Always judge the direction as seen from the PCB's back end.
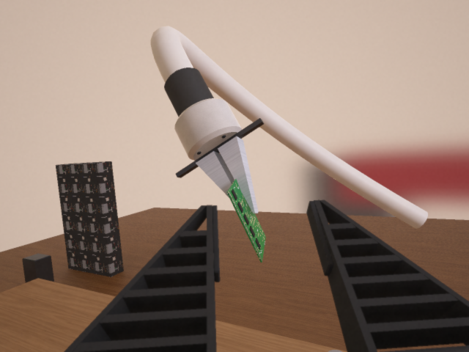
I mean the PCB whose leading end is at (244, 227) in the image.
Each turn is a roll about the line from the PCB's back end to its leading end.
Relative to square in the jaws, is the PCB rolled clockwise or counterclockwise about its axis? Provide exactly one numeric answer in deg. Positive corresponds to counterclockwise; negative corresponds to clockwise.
8
